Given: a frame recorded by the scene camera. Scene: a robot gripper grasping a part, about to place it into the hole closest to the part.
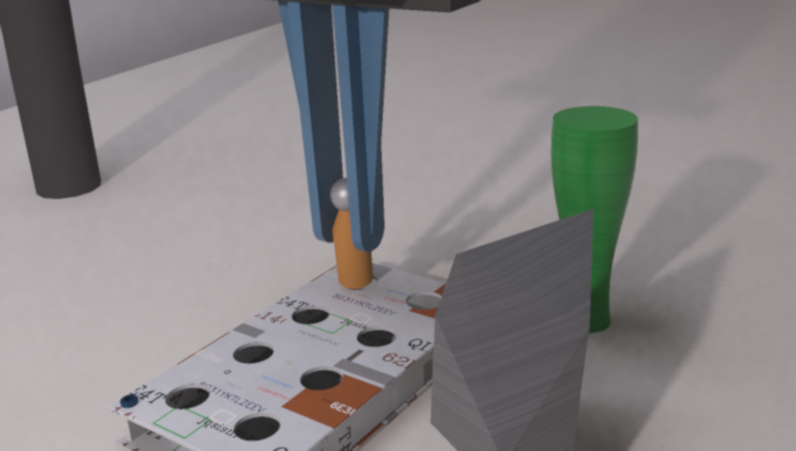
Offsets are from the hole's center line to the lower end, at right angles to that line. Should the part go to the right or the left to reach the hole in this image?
The right

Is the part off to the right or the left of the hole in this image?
The left

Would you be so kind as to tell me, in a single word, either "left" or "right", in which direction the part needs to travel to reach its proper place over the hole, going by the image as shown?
right

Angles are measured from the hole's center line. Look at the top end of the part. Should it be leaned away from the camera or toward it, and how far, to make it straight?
Away from the camera, 12 degrees
